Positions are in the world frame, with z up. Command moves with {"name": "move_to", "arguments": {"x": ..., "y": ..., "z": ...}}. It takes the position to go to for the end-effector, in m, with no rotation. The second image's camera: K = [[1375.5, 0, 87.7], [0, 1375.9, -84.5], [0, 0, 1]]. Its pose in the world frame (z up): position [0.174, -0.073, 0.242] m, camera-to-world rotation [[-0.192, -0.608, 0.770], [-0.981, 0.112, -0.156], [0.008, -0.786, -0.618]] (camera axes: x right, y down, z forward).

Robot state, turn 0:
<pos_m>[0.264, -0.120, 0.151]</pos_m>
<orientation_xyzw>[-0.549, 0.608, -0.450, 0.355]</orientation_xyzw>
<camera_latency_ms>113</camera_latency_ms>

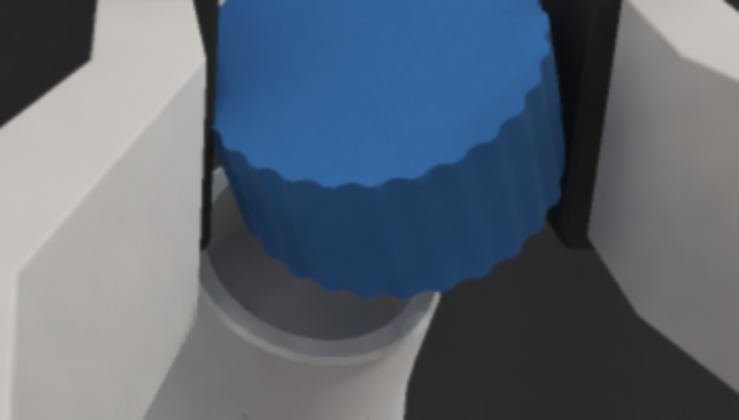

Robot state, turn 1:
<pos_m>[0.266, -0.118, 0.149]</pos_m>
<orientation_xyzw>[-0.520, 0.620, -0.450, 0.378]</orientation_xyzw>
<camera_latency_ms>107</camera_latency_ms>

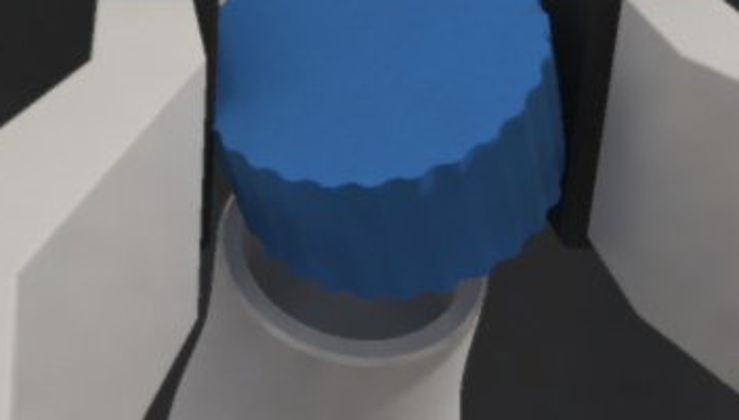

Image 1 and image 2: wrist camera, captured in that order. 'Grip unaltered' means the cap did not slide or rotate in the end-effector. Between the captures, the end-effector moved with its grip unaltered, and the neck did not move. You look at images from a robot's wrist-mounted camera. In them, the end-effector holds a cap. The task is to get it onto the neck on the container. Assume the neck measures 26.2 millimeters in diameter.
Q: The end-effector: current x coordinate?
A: 0.266
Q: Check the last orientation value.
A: [-0.520, 0.620, -0.450, 0.378]
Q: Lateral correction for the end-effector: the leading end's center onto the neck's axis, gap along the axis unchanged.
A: {"name": "move_to", "arguments": {"x": 0.264, "y": -0.114, "z": 0.149}}
